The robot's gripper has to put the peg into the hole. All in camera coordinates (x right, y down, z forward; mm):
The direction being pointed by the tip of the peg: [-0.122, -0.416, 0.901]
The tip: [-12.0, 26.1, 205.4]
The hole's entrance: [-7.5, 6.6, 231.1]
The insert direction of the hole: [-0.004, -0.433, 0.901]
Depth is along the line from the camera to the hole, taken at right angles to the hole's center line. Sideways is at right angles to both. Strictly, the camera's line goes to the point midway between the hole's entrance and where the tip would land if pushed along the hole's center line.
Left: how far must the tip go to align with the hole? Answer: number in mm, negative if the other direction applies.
-4.1
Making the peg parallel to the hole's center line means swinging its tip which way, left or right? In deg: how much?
Right, 6.7 degrees
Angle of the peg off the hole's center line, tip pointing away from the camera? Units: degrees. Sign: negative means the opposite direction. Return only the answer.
1.4
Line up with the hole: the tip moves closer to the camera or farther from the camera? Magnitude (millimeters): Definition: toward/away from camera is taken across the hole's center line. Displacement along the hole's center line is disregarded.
Closer, 6.8 mm
